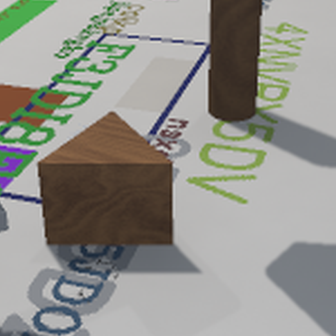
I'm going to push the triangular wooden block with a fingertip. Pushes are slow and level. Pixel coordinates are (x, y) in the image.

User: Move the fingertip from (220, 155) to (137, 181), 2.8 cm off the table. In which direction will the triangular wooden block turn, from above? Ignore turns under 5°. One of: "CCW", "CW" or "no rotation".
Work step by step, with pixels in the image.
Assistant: In the image, it goes mostly left.
The center of mass is at (109, 185). Projected to the push's height, it's at (108, 160).
The push's line passes below the center of mass.
Pushing left, below the center of mass, turns it clockwise.
Answer: CW
